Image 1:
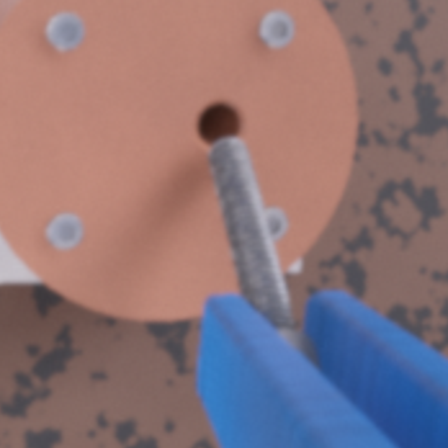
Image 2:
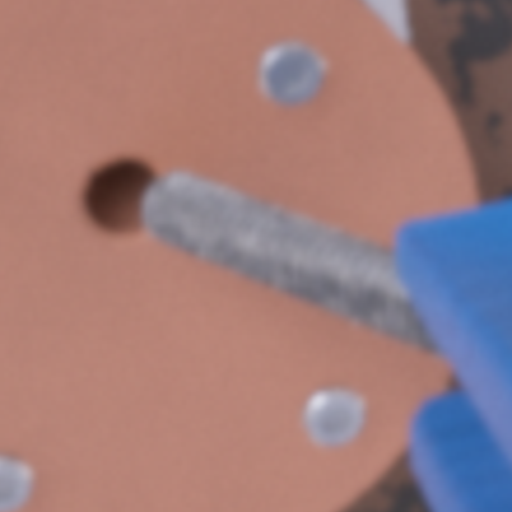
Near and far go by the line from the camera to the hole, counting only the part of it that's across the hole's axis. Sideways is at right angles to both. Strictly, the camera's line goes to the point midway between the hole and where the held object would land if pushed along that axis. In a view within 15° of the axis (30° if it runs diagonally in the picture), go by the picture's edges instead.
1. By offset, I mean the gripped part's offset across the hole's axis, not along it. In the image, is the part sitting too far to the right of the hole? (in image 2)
Yes
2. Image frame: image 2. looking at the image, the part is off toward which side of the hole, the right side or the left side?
the right side
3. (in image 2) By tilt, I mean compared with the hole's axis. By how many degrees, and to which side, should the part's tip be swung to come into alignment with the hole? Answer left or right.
28 degrees, right
